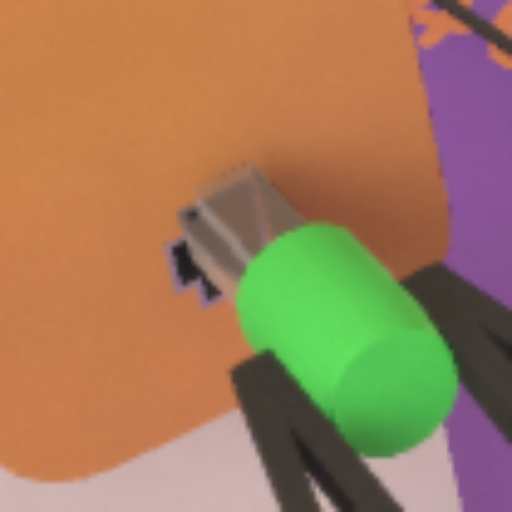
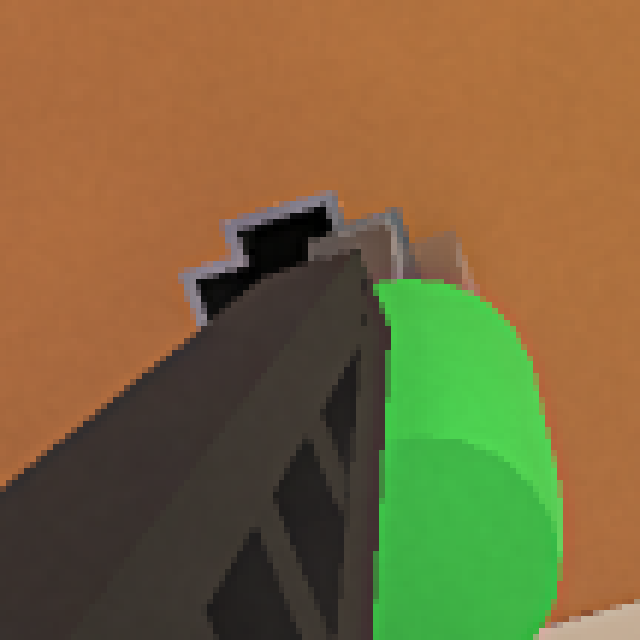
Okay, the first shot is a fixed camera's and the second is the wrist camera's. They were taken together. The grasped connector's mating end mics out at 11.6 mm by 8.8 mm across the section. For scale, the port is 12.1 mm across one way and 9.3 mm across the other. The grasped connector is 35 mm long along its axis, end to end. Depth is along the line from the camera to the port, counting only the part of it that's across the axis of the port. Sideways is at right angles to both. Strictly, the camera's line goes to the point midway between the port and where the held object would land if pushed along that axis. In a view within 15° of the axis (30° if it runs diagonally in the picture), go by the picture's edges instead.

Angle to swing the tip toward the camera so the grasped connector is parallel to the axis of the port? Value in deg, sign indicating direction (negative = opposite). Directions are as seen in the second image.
+1
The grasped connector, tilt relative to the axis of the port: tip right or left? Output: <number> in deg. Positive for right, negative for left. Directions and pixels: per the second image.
-2
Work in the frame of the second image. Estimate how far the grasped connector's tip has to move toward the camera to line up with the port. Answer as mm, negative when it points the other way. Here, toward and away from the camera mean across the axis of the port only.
-0.5
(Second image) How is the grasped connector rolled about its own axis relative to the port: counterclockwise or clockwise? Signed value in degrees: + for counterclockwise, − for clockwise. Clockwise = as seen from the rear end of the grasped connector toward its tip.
+2
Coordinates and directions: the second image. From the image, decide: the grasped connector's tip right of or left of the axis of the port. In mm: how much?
Right, 4.1 mm
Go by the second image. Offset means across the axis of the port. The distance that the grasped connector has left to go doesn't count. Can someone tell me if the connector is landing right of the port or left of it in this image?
It's landing right of it.
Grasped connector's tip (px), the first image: (234, 216)
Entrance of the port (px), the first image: (226, 243)
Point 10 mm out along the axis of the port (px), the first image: (271, 295)
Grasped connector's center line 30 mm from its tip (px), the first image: (371, 367)
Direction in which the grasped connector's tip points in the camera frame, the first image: [-0.58, -0.48, 0.66]
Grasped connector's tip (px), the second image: (379, 309)
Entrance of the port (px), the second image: (310, 305)
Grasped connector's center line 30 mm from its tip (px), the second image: (396, 527)
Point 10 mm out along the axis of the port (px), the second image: (303, 368)
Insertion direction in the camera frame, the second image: [-0.02, -0.29, 0.96]
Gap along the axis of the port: 1.2 mm
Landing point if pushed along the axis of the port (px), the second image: (379, 302)
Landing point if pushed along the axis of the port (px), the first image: (229, 210)
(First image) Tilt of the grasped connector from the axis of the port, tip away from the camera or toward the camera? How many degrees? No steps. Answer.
Away, 2 degrees
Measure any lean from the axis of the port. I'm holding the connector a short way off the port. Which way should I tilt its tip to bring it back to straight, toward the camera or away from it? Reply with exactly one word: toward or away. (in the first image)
toward
